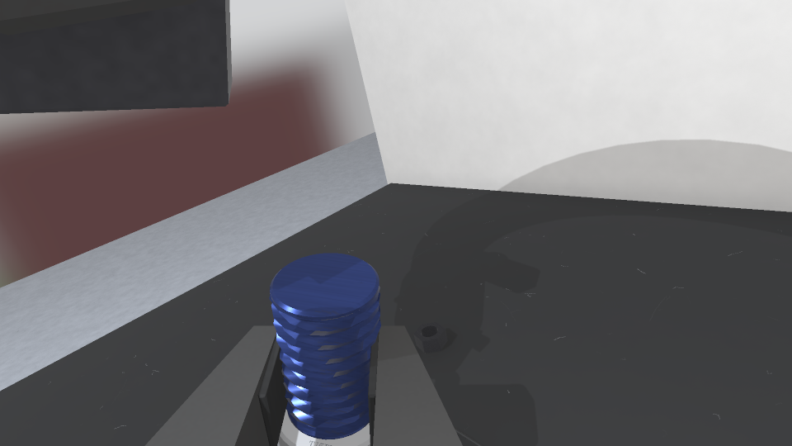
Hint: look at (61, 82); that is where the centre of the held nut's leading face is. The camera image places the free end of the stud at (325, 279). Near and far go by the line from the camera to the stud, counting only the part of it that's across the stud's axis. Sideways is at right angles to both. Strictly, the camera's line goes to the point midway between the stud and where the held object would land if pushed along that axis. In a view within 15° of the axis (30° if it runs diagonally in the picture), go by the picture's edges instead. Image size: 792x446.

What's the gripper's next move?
Tilt the held nut's back end 7° to the left and 4° nearer to the camera, pivoting on its leading end. Shift the held nut 27.3 mm to the right and 10.4 mm further from the camera. Then push it straight on.

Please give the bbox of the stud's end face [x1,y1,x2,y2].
[272, 253, 375, 312]

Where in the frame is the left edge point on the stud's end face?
(273, 290)

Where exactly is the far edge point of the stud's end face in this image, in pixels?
(313, 254)

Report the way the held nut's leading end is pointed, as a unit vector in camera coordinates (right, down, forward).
[-0.10, 0.92, 0.37]

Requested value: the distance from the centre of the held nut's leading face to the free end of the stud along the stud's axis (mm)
37.4 mm

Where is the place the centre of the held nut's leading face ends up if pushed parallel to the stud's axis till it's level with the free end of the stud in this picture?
(150, 360)

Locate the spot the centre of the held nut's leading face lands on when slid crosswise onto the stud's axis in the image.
(309, 56)
